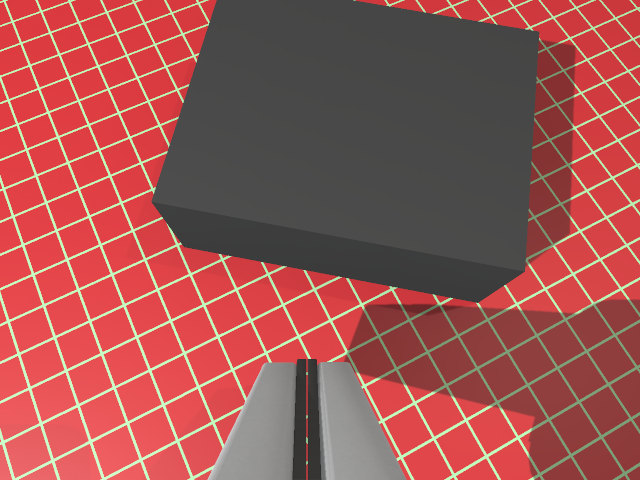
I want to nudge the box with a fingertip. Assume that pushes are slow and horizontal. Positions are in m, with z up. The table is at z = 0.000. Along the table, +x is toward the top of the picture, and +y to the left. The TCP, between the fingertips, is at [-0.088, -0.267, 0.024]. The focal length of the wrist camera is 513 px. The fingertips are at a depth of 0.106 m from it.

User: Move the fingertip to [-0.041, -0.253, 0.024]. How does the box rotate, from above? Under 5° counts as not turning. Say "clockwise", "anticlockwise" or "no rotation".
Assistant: clockwise
